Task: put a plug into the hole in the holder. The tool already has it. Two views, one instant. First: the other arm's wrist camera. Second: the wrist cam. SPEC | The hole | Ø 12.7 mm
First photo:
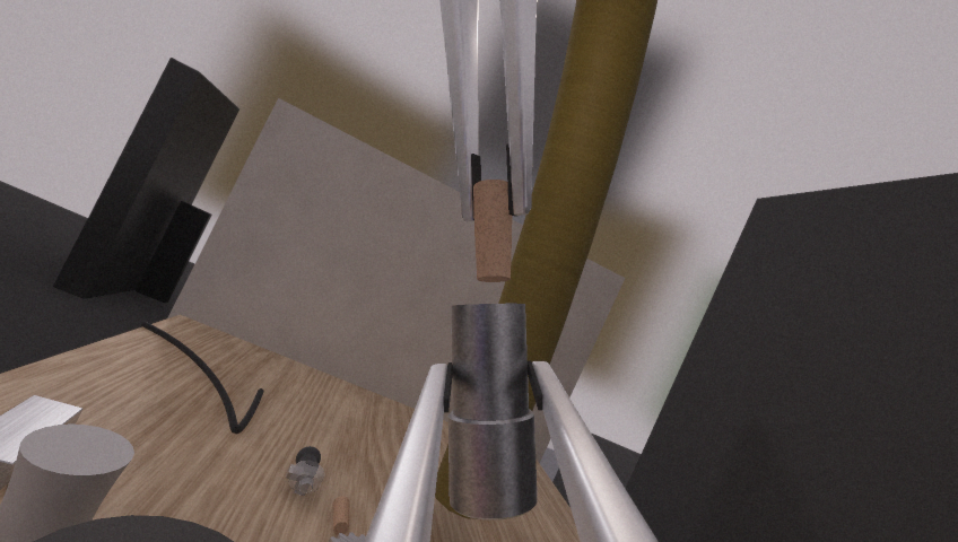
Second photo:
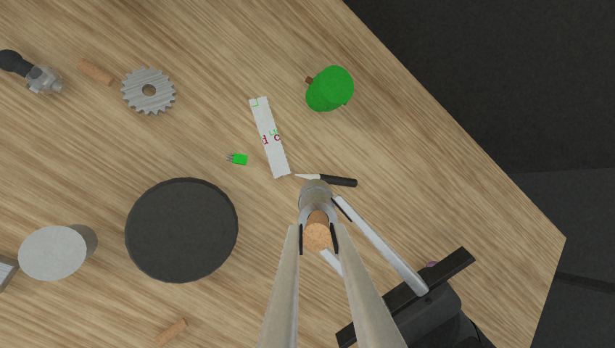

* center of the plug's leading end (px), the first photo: [493, 279]
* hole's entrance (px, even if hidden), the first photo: [488, 305]
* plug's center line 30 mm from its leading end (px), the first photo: [492, 189]
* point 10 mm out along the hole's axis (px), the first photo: [487, 272]
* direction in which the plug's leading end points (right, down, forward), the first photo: [0.00, 0.98, -0.21]
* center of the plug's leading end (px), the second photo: [318, 219]
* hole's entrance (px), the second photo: [318, 220]
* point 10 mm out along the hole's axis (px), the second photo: [318, 227]
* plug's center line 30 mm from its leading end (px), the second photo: [316, 236]
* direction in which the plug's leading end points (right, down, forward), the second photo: [0.06, -0.09, 0.99]
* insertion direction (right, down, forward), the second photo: [0.01, -0.19, 0.98]
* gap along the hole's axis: 0.0081 m
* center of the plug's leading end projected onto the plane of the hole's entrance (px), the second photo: [317, 214]
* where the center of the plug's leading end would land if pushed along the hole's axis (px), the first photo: [494, 305]

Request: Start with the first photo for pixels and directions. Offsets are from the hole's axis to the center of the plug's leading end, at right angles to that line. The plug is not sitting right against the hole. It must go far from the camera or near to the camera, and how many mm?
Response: Near to the camera, by 3.0 mm.

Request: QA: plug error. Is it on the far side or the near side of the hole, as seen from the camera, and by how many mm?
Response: Far side, 3.0 mm

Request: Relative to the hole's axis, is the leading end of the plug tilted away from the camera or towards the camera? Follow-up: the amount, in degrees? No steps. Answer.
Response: towards, 6°

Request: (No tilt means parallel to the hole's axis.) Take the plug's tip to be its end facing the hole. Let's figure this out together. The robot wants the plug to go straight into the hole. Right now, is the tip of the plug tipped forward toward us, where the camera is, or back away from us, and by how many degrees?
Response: Forward toward us, 6 degrees.

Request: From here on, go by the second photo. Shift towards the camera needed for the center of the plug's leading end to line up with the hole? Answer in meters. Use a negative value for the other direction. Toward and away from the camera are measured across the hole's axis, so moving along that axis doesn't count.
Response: -0.0036

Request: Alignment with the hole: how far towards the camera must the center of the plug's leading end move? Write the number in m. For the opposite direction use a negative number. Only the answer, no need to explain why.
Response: -0.0036
